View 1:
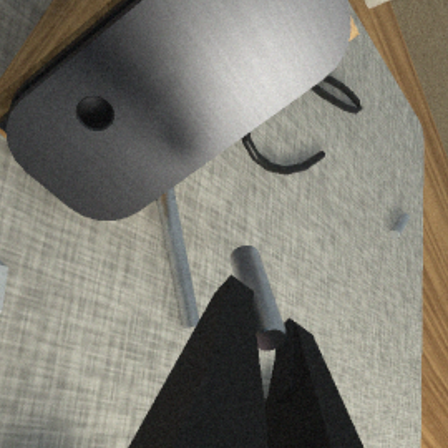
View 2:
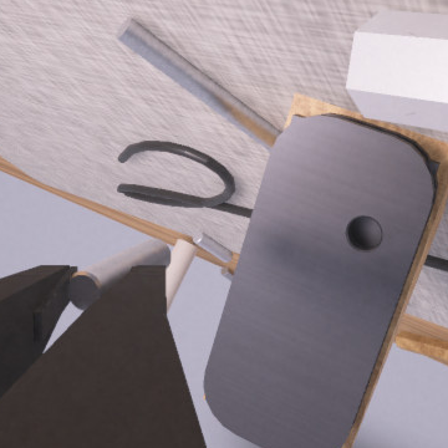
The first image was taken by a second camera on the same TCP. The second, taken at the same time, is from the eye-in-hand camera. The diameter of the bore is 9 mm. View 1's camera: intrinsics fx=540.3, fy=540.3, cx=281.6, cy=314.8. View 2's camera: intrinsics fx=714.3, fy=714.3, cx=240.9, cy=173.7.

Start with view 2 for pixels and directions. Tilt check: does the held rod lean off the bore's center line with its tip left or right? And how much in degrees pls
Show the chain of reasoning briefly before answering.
Tip at (156, 254)
30 mm back along its center line: (88, 289)
If it were straight, that would be at (86, 290)
The difference has a component of 2.5 px right
At about 4.26 px/mm, that's 2.5 / 4.26 = 0.6 mm
Its tail end leans asin(0.6 / 30) = 1° that way, so its tip points left
Final answer: 1° left
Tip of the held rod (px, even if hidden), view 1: (244, 256)
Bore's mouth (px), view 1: (95, 113)
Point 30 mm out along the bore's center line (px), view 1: (98, 171)
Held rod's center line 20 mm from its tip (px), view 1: (259, 305)
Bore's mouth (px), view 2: (364, 234)
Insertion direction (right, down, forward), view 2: [0.36, -0.13, 0.92]
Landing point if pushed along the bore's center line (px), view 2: (215, 224)
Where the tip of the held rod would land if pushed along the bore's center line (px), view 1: (220, 185)
